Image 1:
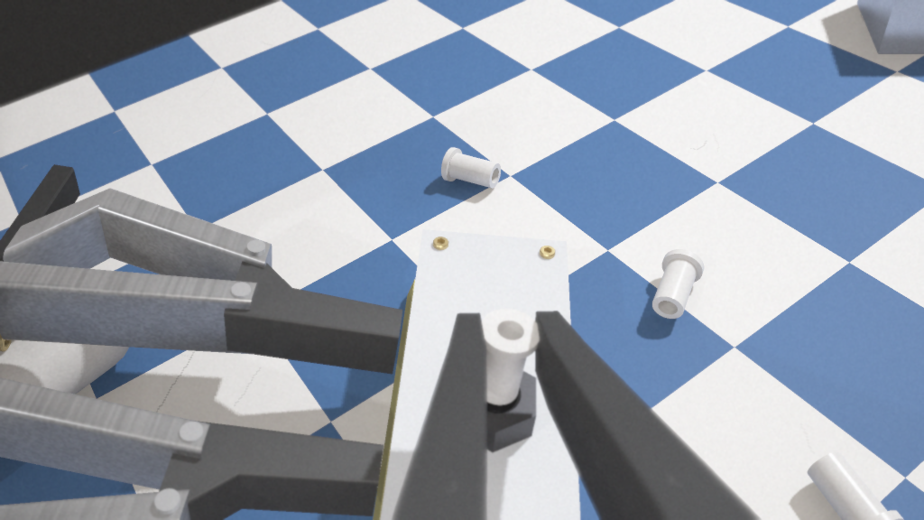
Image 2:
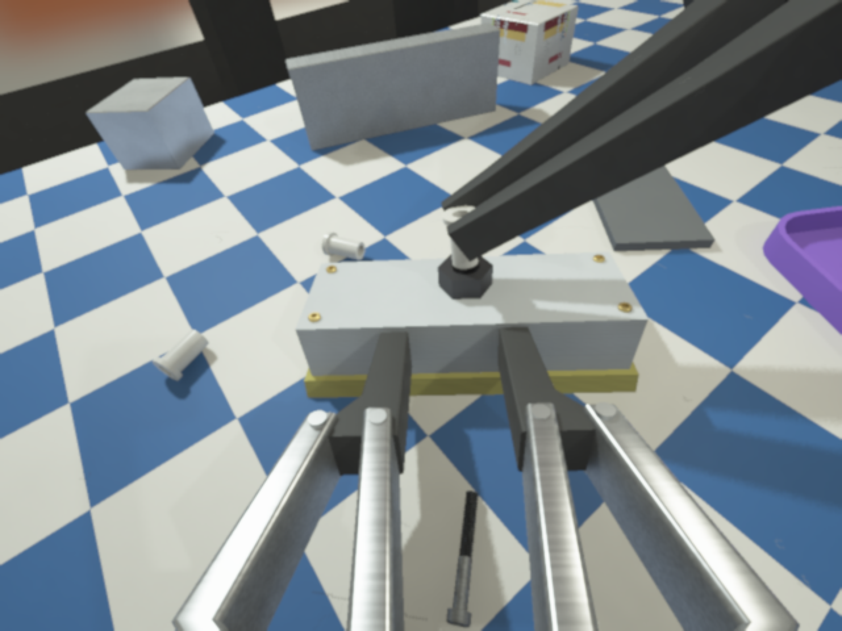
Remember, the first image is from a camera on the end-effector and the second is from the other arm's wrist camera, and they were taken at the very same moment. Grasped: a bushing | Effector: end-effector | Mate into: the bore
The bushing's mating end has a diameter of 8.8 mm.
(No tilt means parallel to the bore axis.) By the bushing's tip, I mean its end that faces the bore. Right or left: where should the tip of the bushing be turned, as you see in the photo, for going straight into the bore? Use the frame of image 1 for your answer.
right
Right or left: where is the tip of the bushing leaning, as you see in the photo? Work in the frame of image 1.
left
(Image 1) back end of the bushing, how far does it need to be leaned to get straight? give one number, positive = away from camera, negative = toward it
-4.8°
